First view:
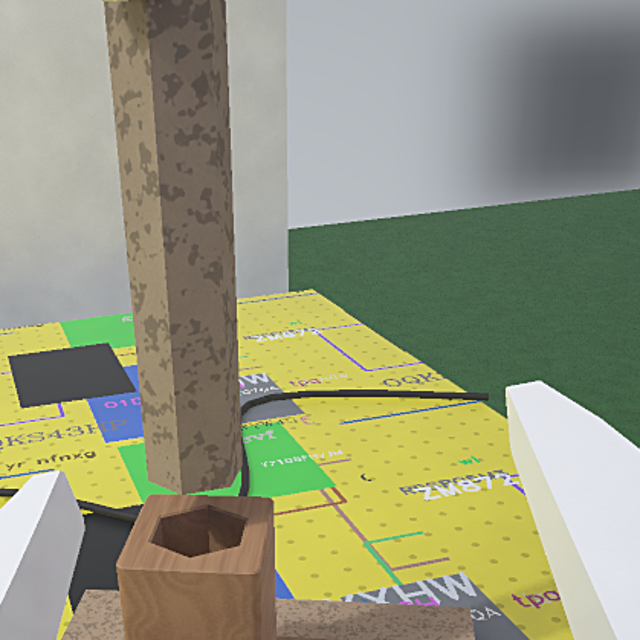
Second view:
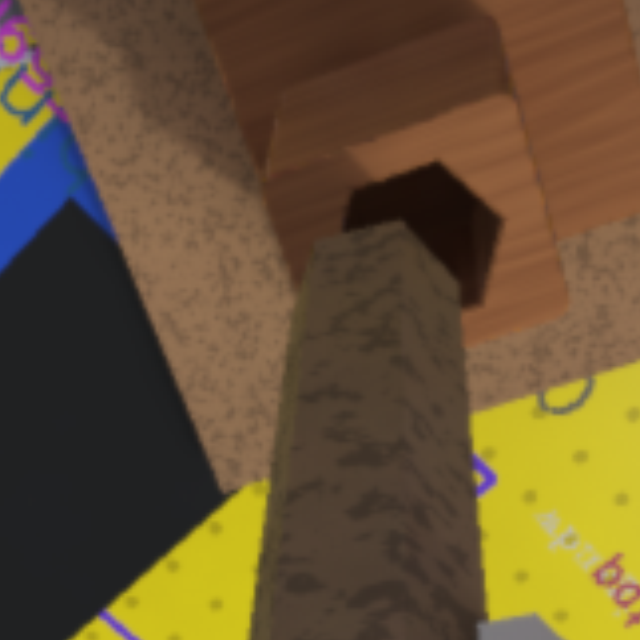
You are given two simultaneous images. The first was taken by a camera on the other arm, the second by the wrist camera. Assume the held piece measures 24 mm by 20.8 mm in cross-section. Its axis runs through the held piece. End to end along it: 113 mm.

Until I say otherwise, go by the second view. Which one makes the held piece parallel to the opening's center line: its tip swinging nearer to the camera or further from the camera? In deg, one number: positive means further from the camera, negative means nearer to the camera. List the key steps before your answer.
If it were straight, the held piece would be seen about 20° from end-on
It's seen about 20° from end-on
Its tail end leans 20 - 20 = 0°
So: 0
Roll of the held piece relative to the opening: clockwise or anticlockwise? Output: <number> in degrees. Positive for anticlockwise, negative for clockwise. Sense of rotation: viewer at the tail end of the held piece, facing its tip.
-6
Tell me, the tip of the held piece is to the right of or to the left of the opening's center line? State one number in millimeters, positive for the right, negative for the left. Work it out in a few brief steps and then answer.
Tip at [373, 302], opening at [417, 248]
Gap along the axis ≈ 12.1 mm
Pushed straight in, it lands at [373, 273]
Its miss has a component of 43.4 px to the left
Scale that way ≈ 6.94 px/mm
Offset = 43.4 / 6.94 = 6.3 mm
So: -6.3
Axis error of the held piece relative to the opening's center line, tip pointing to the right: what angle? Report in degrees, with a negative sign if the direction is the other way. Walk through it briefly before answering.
Tip at [373, 302]
50 mm back along its center line: [369, 451]
If it were straight, that would be at [369, 451]
The difference has a component of 0.0 px to the right
At about 8.59 px/mm, that's 0.0 / 8.59 = 0.0 mm
Its tail end leans asin(0.0 / 50) = 0° that way
So: 0
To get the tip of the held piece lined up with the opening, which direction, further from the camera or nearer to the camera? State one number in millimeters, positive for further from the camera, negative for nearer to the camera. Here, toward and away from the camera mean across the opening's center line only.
-3.4
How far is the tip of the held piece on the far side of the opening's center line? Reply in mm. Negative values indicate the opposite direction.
+3.4
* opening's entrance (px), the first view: [199, 529]
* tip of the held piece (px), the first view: [195, 472]
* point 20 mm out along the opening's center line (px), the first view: [194, 455]
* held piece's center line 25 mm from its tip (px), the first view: [189, 376]
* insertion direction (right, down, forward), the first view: [0.06, 0.87, 0.48]
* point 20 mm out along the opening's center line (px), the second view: [418, 296]
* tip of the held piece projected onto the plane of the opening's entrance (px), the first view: [198, 515]
